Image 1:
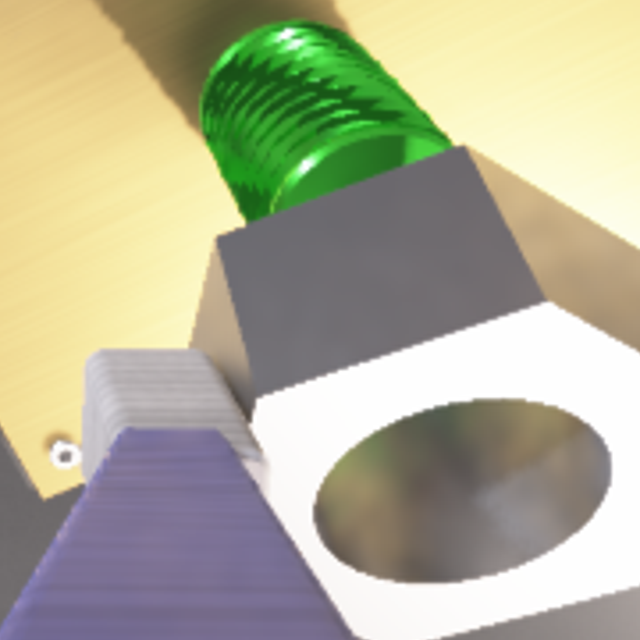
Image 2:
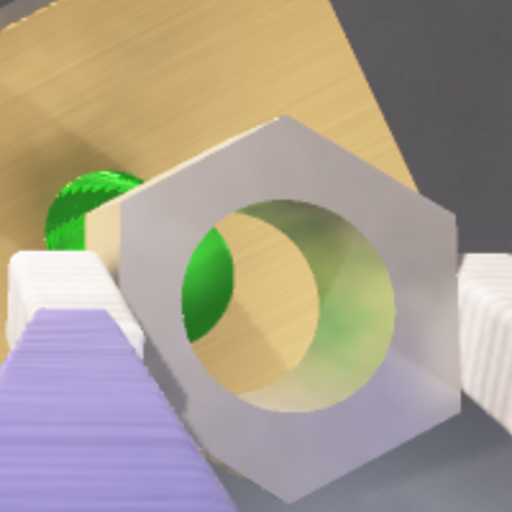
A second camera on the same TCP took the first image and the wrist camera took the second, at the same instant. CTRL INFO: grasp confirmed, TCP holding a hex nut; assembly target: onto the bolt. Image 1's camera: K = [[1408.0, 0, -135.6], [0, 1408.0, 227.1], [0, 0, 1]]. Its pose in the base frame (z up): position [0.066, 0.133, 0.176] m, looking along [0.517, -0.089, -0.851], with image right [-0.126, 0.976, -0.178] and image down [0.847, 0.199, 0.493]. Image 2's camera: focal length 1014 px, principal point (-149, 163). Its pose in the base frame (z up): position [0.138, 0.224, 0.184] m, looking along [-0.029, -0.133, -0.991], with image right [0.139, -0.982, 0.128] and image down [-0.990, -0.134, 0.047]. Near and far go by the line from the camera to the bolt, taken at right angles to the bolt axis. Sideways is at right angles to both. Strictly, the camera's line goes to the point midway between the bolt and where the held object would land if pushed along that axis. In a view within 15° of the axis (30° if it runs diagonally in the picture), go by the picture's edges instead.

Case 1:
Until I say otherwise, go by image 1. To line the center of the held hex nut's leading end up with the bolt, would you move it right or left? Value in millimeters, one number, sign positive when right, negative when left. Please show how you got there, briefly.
Leading end at (394, 329), bolt at (378, 230)
Gap along the axis ≈ 15.5 mm
Pushed straight on, it lands at (339, 244)
Its miss has a component of 40.3 px left
Scale that way ≈ 11.7 px/mm
Offset = 40.3 / 11.7 = 3.4 mm
=> 3.4
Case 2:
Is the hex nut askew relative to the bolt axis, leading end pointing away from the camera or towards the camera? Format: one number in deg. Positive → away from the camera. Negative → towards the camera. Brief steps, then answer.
If it were straight, the hex nut would be seen about 35° from end-on
It's seen about 47° from end-on
Its tail end leans 47 - 35 = 12° away from the camera, so its leading end points towards the camera
=> -12
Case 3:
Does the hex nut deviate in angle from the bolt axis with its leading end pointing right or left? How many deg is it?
9 deg right
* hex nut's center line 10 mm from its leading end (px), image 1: (431, 422)
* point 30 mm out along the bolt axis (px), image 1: (511, 414)
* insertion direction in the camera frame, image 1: [0.02, -0.43, 0.90]
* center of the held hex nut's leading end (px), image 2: (227, 302)
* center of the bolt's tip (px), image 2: (160, 280)
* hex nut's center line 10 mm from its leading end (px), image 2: (260, 303)
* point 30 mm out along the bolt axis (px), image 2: (243, 354)
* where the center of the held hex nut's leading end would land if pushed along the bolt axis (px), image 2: (186, 269)
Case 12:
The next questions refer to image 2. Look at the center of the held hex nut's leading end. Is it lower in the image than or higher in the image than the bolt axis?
higher
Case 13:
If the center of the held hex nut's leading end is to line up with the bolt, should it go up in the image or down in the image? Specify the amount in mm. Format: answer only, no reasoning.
1.4 mm down
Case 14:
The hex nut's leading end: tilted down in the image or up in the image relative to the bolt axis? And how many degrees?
14 deg down
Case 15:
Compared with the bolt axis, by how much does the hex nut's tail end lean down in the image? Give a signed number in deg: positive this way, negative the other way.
-14
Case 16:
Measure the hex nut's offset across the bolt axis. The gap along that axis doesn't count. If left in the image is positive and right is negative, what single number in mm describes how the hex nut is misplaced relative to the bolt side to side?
-3.3 mm
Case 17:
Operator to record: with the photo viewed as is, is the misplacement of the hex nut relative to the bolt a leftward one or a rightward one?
Rightward
